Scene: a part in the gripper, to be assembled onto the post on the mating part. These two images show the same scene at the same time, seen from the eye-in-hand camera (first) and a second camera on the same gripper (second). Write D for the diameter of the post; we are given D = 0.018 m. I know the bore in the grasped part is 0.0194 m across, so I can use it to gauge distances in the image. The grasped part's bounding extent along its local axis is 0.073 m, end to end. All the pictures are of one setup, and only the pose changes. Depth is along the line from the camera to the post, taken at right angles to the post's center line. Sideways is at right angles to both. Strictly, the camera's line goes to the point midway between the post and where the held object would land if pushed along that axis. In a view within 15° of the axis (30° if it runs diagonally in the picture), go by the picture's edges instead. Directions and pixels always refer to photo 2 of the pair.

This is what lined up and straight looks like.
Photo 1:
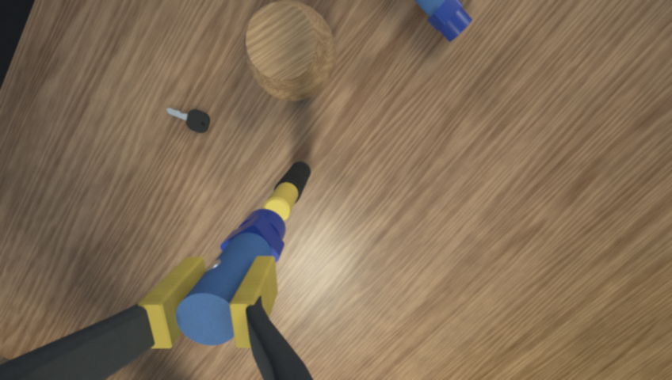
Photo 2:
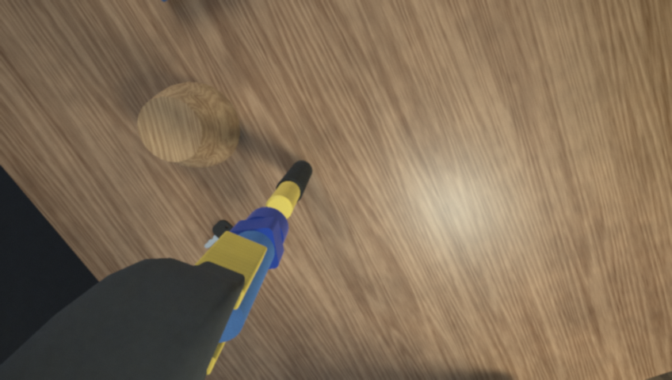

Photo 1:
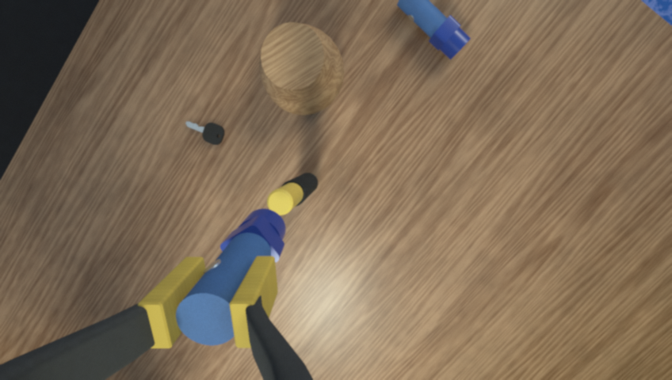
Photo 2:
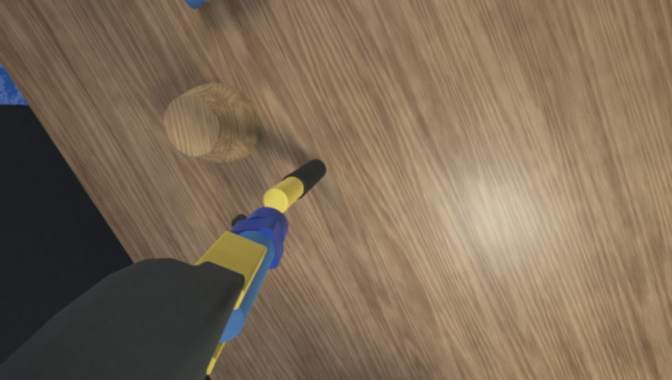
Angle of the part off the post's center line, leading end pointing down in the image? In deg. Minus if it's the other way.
-1

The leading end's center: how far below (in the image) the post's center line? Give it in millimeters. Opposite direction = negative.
4.1

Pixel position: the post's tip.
[274, 202]

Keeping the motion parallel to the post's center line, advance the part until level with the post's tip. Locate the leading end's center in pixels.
[286, 208]

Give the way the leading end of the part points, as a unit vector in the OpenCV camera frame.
[0.02, -0.28, 0.96]

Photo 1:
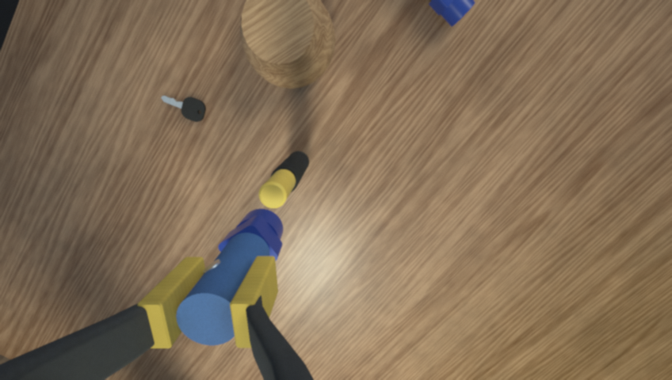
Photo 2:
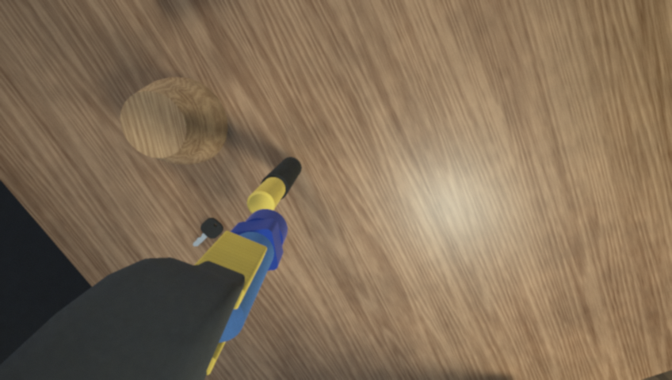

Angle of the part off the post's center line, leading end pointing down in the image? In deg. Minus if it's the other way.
1

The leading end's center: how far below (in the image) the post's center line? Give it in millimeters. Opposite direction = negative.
5.5

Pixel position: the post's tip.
[260, 205]

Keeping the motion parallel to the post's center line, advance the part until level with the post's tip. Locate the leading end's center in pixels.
[276, 213]

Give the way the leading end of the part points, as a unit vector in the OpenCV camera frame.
[0.01, -0.26, 0.97]

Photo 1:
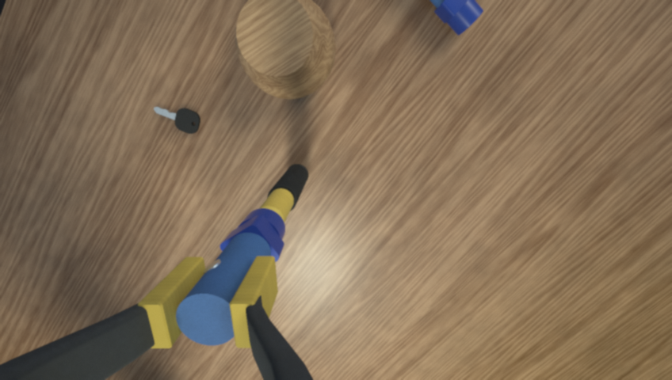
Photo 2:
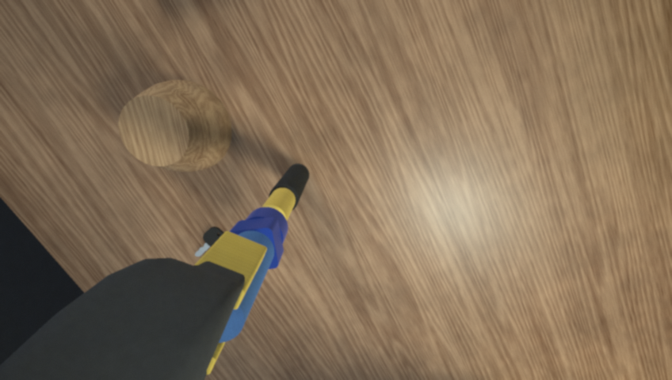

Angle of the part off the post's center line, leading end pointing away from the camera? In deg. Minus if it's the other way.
0

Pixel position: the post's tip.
[270, 220]

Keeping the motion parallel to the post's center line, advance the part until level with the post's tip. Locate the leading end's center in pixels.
[270, 220]

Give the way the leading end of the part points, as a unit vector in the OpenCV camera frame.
[0.01, -0.28, 0.96]
